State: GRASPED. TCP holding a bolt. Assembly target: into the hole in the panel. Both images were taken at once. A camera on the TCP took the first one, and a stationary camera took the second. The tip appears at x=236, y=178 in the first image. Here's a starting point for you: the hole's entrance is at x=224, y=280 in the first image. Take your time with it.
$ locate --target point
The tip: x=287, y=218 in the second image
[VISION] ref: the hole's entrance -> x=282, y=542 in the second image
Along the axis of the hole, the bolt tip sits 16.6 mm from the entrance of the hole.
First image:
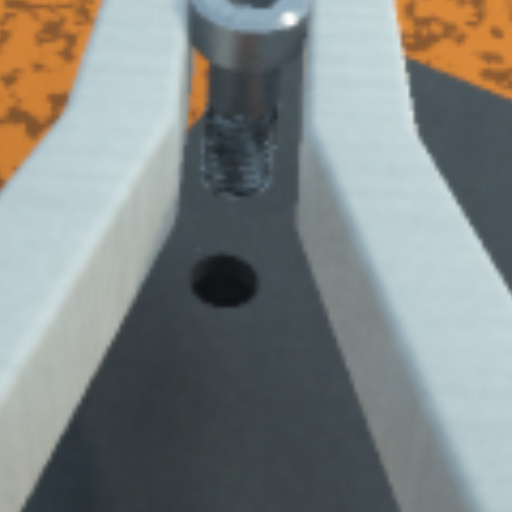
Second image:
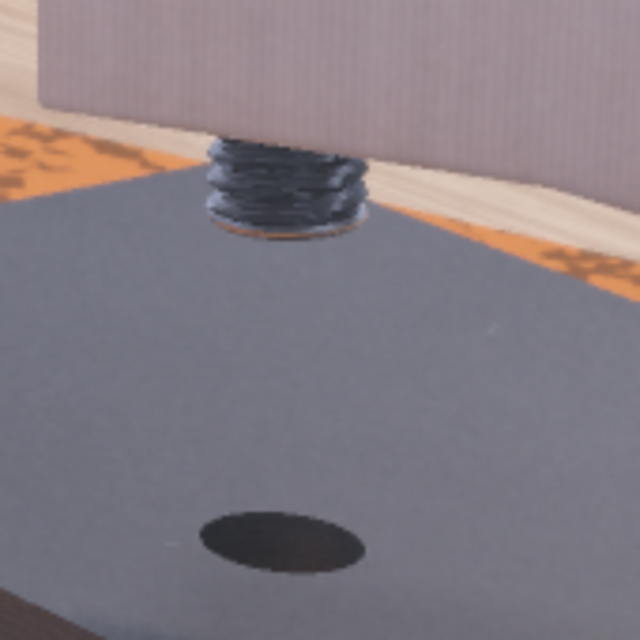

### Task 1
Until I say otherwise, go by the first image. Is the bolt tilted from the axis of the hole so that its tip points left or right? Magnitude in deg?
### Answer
right, 2°
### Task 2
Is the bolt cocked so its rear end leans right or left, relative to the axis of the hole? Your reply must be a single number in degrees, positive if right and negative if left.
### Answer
-2
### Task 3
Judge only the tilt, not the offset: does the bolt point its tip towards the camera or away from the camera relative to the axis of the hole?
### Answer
towards
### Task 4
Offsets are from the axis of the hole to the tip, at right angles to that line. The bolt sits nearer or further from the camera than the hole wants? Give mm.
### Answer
Further, 1.5 mm.
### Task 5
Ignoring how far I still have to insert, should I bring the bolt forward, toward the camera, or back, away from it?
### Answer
I should bring it forward.
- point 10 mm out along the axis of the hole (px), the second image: x=302, y=352
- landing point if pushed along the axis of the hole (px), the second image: x=254, y=535
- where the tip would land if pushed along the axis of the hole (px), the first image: x=225, y=271
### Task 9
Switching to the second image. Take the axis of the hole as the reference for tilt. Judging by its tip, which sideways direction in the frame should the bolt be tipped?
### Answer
Left
